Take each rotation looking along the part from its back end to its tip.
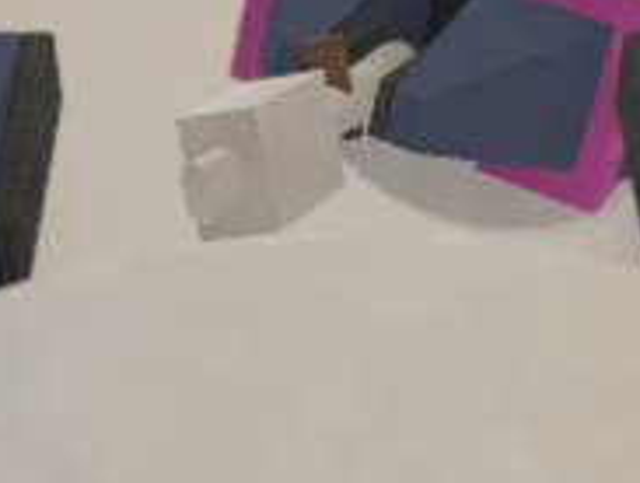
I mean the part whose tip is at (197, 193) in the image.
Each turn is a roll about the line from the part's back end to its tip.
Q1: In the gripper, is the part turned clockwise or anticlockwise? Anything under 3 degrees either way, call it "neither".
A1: clockwise
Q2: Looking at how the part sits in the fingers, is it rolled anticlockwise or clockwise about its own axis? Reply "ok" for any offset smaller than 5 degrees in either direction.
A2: clockwise
